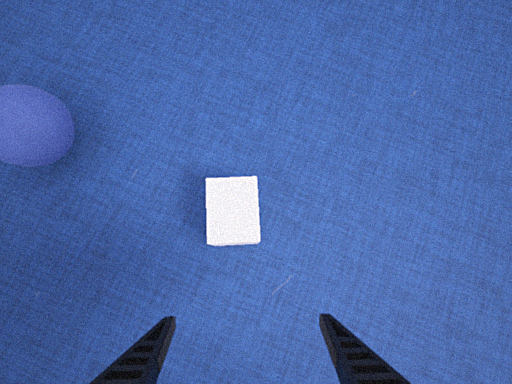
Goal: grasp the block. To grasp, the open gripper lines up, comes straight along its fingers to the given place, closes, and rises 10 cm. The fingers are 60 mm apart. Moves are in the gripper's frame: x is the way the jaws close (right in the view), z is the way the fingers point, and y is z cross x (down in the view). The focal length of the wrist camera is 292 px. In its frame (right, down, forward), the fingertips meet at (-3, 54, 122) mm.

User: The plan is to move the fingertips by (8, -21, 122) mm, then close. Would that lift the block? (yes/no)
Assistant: no

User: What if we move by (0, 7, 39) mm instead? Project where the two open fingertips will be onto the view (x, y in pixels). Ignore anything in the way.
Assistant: (193, 286) and (301, 285)

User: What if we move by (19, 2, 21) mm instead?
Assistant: (224, 295) and (346, 293)
